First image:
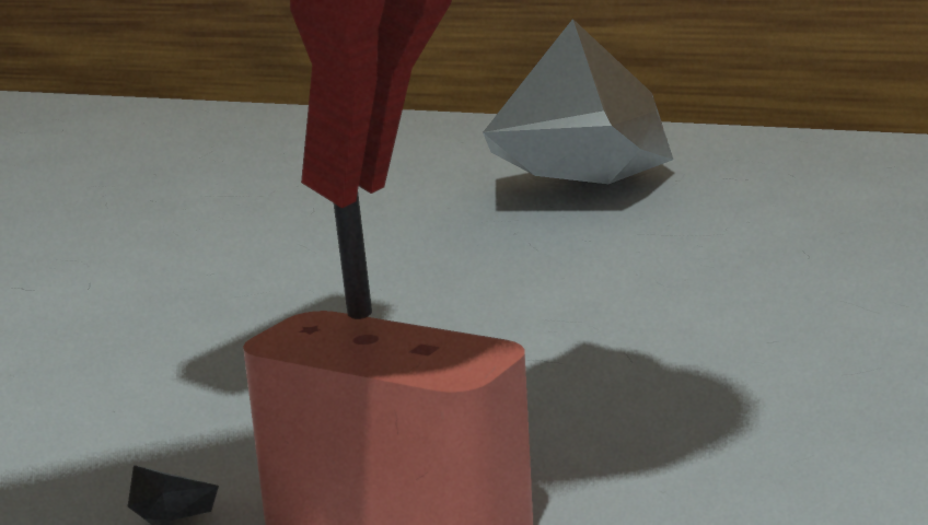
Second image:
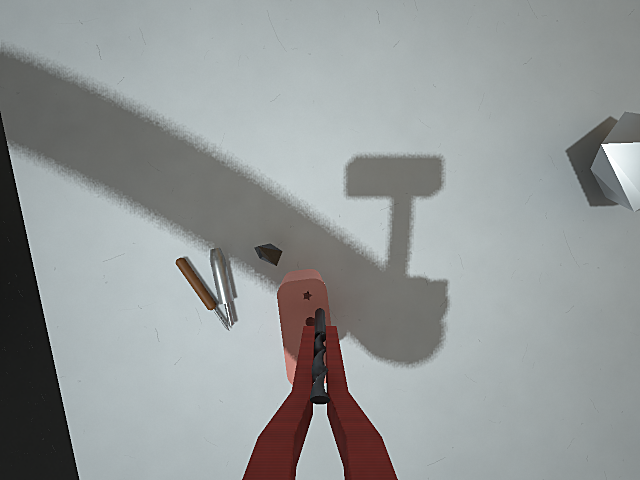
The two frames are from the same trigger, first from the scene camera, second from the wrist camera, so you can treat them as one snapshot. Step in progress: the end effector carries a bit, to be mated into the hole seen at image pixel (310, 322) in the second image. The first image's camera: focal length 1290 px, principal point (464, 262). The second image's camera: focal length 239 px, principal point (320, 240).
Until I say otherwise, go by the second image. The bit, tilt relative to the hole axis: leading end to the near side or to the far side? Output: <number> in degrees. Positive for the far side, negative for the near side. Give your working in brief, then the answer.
Leading end at (320, 312)
50 mm back along its center line: (320, 358)
If it were straight, that would be at (329, 354)
The difference has a component of 2.8 px to the far side
At about 2.64 px/mm, that's 2.8 / 2.64 = 1.1 mm
Its back end leans asin(1.1 / 50) = 1° that way, so its leading end points to the near side
Answer: -1
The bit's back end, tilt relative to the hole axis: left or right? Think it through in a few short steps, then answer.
Leading end at (320, 312)
50 mm back along its center line: (320, 358)
If it were straight, that would be at (329, 354)
The difference has a component of 10.5 px left
At about 2.67 px/mm, that's 10.5 / 2.67 = 3.9 mm
Its back end leans asin(3.9 / 50) = 4° that way, so its leading end points right
Answer: left
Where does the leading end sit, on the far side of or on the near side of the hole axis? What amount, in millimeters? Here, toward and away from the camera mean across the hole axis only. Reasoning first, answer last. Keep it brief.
The second image: leading end at (320, 312), hole at (310, 322)
The first image: leading end at (360, 314), hole at (365, 339)
Let g be the gap along the axis, d the offset away from the second image's camera, and s the offset to the right in the second image
s ≈ 6.4 mm
In the second image it looks -4.5 mm out along the axis: 0.33 g + 0.94 d - 0.06 s = -4.5
In the first image it looks 5.8 mm out along the axis: 0.93 g - 0.21 d + 0.31 s = 5.8
Solving: g = 2.9 mm, d = -5.4 mm
Answer: 5.4 mm to the near side
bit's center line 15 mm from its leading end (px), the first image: (352, 255)
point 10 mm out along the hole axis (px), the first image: (362, 298)
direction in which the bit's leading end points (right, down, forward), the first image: [0.08, 0.92, 0.39]
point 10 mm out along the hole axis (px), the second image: (311, 328)
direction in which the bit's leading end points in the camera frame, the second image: [0.00, -0.04, 1.00]
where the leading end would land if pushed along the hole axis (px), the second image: (319, 311)
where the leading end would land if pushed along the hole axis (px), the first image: (361, 326)
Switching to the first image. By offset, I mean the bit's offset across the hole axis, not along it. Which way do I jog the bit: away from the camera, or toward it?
toward
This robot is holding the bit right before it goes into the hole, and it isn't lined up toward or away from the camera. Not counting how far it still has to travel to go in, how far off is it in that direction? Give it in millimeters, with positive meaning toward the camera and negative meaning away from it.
-8.4 mm
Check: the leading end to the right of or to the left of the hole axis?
left
